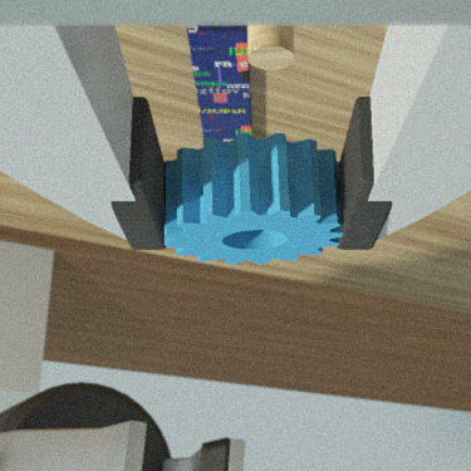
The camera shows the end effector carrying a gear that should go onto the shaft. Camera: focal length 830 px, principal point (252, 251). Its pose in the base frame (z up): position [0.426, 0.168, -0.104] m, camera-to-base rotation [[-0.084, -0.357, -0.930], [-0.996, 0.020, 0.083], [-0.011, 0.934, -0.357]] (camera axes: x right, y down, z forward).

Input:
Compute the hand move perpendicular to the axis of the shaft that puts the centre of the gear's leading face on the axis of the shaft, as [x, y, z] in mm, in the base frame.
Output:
[-4.1, -3.1, -0.3]
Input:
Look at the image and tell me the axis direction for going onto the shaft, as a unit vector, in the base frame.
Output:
[0.08, 0.00, -1.00]
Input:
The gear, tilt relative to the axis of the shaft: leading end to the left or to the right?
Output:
Left
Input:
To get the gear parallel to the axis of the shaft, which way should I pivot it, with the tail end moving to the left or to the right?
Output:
Left
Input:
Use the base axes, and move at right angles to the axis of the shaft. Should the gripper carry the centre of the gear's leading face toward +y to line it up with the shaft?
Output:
No
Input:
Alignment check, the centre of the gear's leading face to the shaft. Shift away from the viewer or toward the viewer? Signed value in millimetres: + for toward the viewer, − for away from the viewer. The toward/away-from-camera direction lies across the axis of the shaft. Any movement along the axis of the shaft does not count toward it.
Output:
-3.9
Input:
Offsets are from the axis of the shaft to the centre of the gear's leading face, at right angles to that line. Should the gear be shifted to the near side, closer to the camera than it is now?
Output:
No
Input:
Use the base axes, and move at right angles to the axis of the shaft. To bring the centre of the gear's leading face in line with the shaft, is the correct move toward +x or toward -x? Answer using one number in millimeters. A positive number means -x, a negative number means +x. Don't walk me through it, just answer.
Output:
4.1
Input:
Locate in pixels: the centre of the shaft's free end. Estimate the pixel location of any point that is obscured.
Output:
(271, 58)
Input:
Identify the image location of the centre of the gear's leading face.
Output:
(252, 169)
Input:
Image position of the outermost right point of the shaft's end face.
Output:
(294, 58)
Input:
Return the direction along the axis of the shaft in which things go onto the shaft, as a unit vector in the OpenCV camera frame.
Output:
[0.00, -0.96, 0.28]
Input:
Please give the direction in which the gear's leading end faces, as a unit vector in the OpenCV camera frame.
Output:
[-0.03, -0.96, 0.28]
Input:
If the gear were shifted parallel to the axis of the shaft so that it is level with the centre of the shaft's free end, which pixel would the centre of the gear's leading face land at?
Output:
(252, 47)
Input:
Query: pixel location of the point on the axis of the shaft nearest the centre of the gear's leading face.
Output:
(271, 177)
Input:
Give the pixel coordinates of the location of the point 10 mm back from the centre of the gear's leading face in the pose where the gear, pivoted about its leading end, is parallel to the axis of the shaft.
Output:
(252, 225)
